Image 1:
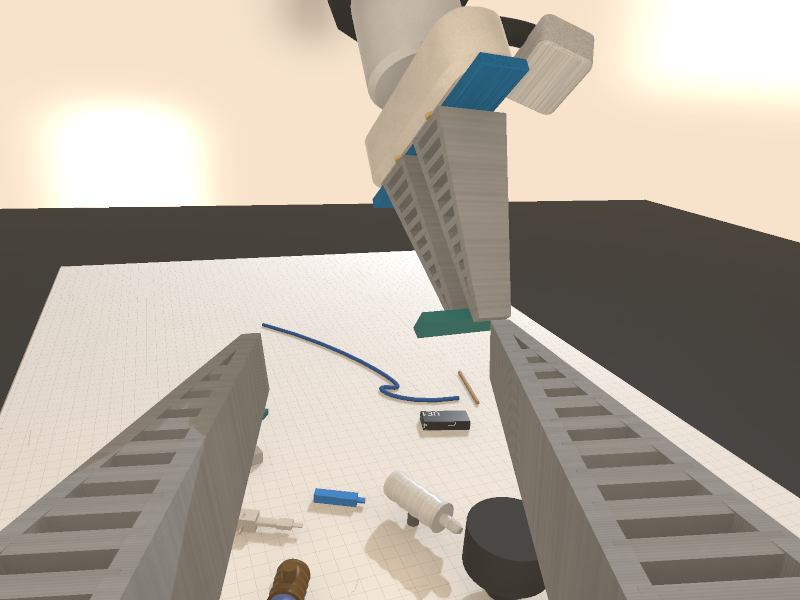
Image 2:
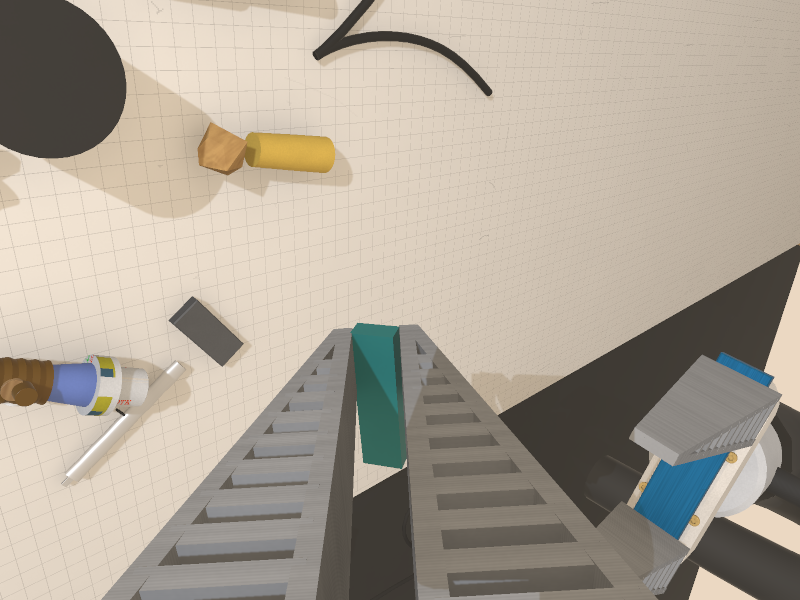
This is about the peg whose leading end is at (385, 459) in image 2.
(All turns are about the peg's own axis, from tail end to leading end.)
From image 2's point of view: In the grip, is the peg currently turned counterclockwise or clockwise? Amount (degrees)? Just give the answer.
clockwise, 18 degrees

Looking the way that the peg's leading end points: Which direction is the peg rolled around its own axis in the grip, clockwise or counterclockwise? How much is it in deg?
clockwise, 18 degrees

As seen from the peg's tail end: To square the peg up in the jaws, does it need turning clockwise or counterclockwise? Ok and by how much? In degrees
counterclockwise, 18 degrees
